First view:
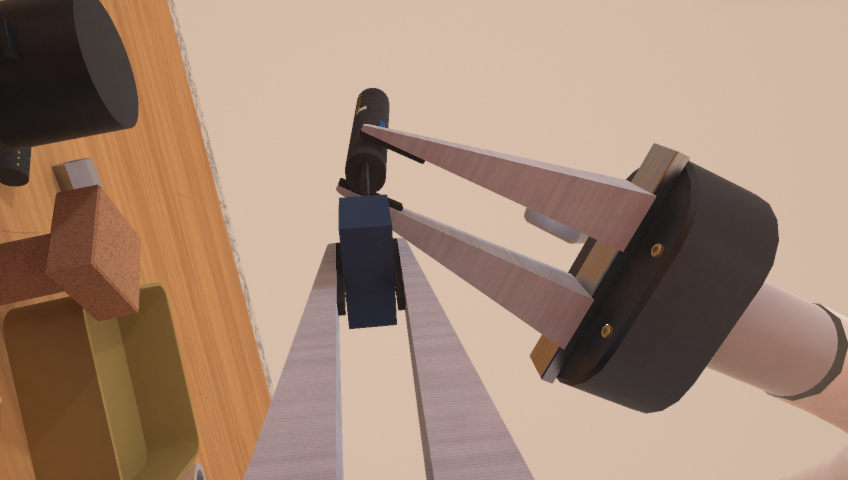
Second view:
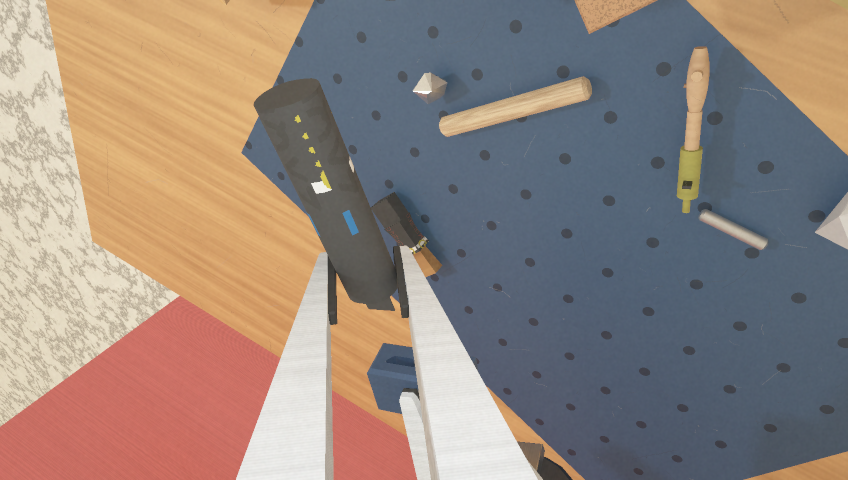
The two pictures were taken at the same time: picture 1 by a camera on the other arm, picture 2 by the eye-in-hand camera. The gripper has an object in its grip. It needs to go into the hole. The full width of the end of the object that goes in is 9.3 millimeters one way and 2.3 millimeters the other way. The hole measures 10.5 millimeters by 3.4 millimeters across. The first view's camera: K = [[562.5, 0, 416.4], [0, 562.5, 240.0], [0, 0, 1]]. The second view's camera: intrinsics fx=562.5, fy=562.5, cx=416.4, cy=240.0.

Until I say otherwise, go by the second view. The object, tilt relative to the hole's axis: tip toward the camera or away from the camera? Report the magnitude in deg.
2° away
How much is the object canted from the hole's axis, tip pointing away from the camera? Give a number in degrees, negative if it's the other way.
2
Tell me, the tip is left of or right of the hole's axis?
left
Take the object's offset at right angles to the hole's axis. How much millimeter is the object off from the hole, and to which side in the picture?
1.2 mm to the left
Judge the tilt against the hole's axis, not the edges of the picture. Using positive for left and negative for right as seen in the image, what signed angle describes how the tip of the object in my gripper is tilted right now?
-7°
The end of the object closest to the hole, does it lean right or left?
It leans right.
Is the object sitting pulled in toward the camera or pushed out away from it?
Pushed out away from the camera, 0.9 mm.
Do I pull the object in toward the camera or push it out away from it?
Pull it in toward the camera, 0.9 mm.
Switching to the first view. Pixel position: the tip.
(364, 187)
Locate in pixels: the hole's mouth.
(367, 224)
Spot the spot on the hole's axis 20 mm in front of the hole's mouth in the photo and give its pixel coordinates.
(365, 195)
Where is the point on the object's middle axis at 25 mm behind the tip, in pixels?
(367, 153)
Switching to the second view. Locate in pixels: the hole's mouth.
(401, 360)
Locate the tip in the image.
(382, 307)
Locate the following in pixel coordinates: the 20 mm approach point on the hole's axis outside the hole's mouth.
(389, 315)
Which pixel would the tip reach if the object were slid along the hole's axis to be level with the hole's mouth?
(397, 359)
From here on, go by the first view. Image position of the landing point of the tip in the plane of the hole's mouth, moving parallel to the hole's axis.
(366, 220)
